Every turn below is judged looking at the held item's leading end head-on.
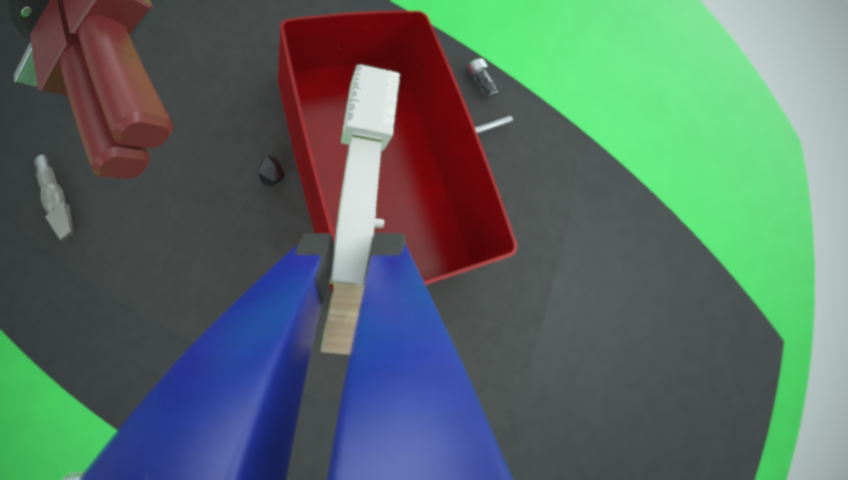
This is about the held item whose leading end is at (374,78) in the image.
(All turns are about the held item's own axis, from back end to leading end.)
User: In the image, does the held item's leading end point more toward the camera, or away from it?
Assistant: Away

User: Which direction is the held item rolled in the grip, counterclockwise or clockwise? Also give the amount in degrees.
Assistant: Counterclockwise, 19°

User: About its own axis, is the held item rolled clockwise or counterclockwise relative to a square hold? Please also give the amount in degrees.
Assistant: Counterclockwise, 19°
